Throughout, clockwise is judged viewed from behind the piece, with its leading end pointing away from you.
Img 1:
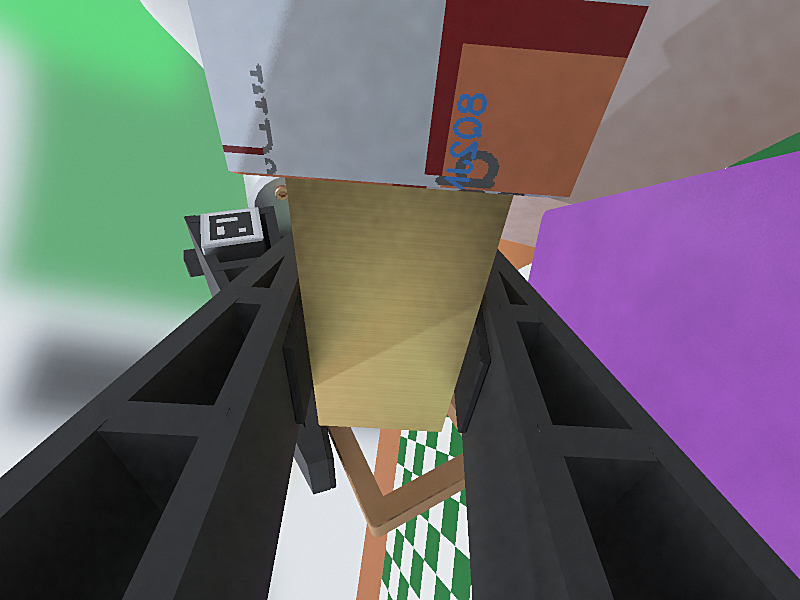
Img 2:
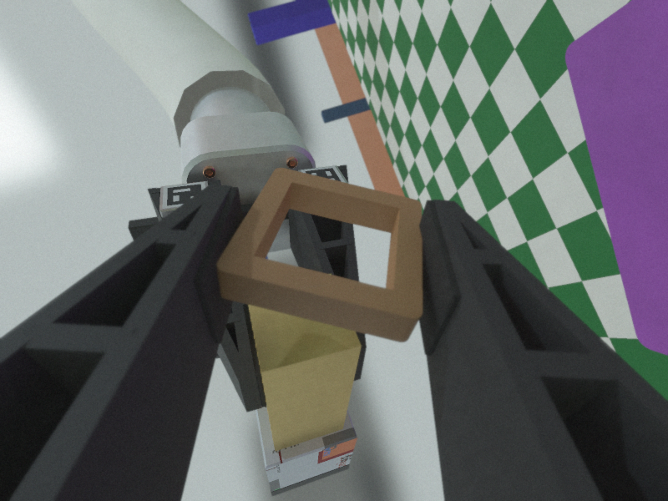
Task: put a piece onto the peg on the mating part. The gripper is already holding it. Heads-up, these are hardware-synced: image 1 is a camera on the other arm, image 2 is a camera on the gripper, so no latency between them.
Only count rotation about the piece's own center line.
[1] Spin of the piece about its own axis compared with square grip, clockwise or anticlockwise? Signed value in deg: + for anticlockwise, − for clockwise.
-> -9
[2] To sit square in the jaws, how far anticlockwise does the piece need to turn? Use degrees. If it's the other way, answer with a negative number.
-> 9
